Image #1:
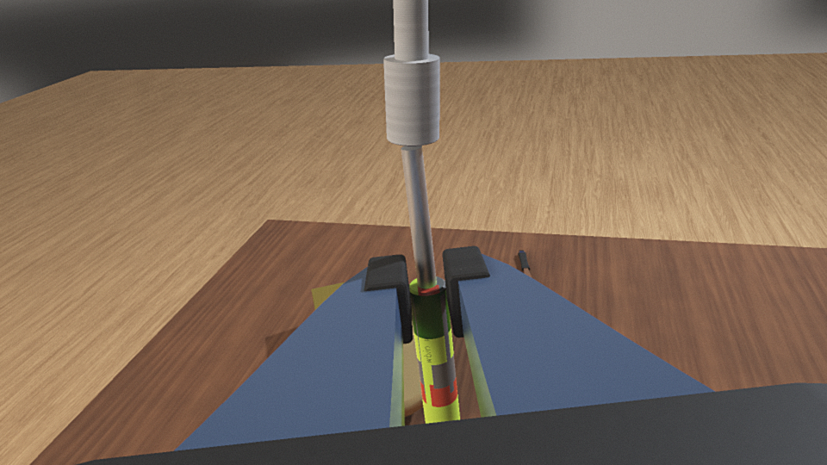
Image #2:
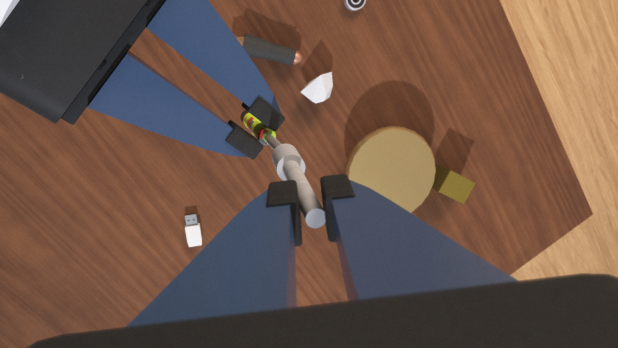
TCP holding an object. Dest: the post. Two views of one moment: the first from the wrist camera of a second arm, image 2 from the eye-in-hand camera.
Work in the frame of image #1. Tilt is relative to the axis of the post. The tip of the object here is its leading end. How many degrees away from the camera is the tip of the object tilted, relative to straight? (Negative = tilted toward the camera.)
3°
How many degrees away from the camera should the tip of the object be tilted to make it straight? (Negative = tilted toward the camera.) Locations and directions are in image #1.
-3°
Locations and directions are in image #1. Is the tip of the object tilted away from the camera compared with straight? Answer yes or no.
yes
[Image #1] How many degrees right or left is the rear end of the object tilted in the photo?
5° right.
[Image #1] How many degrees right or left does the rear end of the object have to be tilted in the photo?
5° left.
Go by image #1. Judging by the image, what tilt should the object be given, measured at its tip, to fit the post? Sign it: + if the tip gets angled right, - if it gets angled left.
5°
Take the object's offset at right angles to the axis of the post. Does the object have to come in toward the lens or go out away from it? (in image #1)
in
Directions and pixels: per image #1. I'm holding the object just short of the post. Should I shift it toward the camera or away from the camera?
I should shift it toward the camera.
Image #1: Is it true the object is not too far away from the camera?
No
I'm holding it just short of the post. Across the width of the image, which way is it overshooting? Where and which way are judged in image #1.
To the right.
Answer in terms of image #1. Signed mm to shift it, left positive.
0.6 mm
